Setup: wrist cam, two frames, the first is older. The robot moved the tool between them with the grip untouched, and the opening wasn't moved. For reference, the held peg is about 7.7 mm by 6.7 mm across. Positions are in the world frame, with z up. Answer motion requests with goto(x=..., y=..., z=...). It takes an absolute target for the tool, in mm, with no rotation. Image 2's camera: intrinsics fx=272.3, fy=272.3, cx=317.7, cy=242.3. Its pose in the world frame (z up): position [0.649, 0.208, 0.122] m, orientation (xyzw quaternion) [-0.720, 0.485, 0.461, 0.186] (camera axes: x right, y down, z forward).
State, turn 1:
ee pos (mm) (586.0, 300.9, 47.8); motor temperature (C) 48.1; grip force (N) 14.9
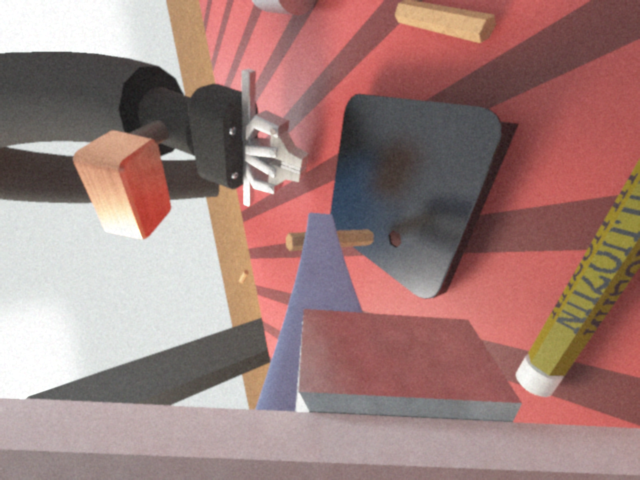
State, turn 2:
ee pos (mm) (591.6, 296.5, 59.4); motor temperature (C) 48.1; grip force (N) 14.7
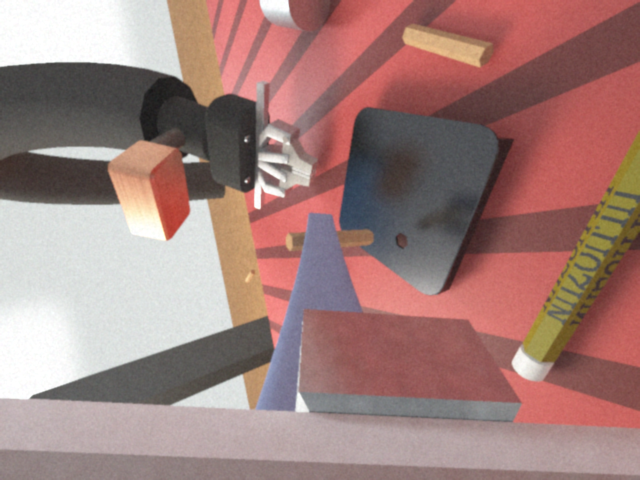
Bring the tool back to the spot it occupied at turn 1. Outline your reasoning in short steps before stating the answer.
Now at (591.6, 296.5, 59.4)
Move by (-5.6, 4.4, -11.6)
x: 591.6 - 5.6 = 586.0
y: 296.5 + 4.4 = 300.9
z: 59.4 - 11.6 = 47.8
Answer: goto(x=586.0, y=300.9, z=47.8)
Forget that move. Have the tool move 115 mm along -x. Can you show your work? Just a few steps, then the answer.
Now at (591.6, 296.5, 59.4)
Move by (-115.0, 0.0, 0.0)
x: 591.6 - 115.0 = 476.6
y: 296.5 + 0.0 = 296.5
z: 59.4 + 0.0 = 59.4
Answer: goto(x=476.6, y=296.5, z=59.4)
